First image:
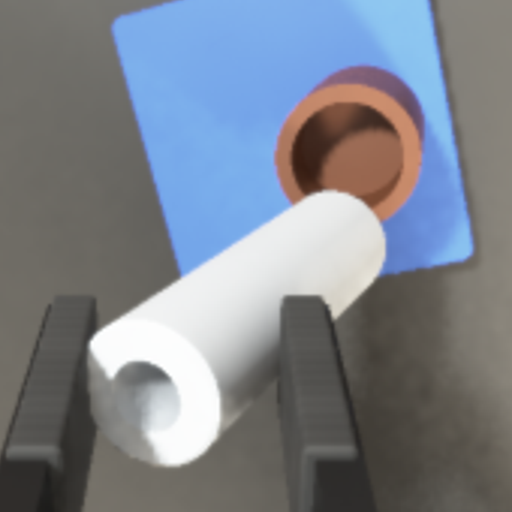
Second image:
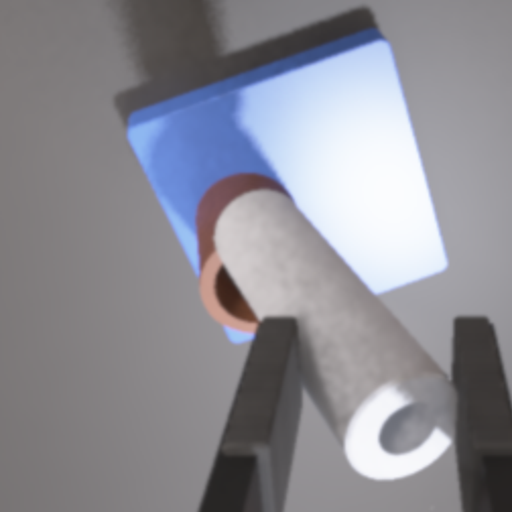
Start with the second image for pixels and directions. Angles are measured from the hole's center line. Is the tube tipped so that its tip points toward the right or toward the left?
Its tip points toward the left.

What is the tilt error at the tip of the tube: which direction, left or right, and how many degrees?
Left, 13°

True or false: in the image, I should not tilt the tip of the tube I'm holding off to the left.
True

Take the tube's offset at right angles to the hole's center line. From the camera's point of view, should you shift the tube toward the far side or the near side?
The far side

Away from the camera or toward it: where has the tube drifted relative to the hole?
Toward it

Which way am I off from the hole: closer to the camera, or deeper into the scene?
Closer to the camera.
